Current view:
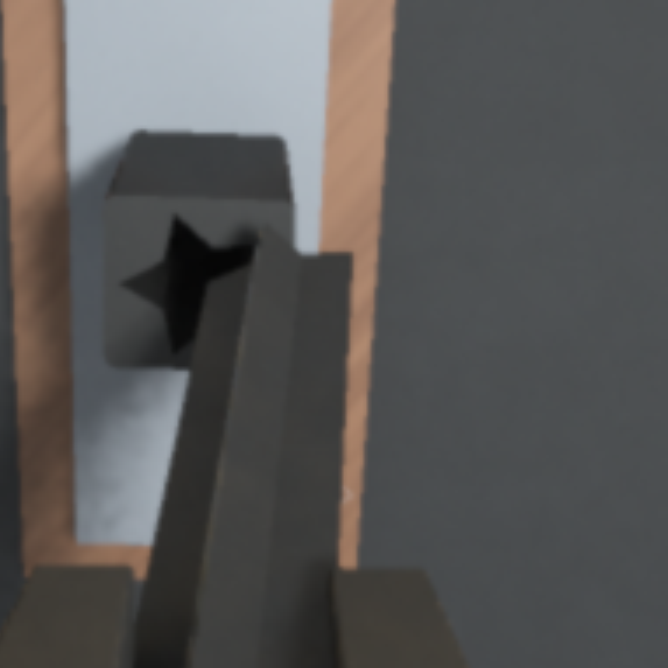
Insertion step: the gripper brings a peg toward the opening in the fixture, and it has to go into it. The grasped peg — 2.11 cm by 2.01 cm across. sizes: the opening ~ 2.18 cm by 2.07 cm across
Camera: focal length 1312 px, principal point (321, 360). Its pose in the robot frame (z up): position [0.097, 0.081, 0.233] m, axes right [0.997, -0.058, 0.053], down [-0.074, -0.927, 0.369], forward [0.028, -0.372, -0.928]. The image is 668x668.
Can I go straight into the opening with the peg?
No. Tilt the peg's rear end 5° to the right and 14° toward the viewer, pivoting on its tip. Shift the peg 12.6 mm to the left and 1.5 mm away from the viewer. Then guide it straight in.
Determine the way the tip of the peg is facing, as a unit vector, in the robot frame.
[0.11, 0.23, -0.97]
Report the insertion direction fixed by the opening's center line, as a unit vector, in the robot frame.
[0.00, 0.00, -1.00]
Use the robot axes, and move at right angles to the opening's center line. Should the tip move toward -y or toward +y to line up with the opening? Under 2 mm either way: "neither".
neither
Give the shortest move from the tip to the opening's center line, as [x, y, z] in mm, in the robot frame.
[-12.7, -0.4, 0.0]
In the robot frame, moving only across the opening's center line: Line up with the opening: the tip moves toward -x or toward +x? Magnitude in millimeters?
-x, 12.7 mm
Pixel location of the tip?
(287, 287)
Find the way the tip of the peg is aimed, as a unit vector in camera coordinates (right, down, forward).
[0.04, -0.58, 0.82]
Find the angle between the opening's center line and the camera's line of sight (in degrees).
19°
